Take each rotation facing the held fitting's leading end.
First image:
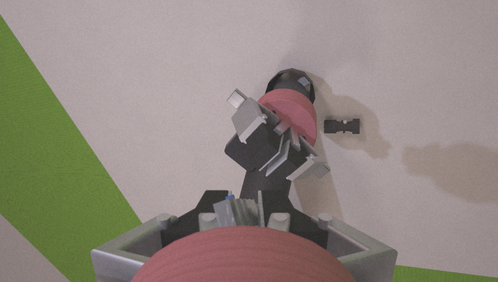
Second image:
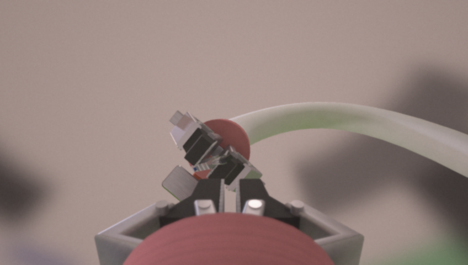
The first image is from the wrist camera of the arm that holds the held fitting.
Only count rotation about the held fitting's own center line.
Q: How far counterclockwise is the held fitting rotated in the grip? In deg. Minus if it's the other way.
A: -18.2
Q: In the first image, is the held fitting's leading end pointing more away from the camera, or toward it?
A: Away
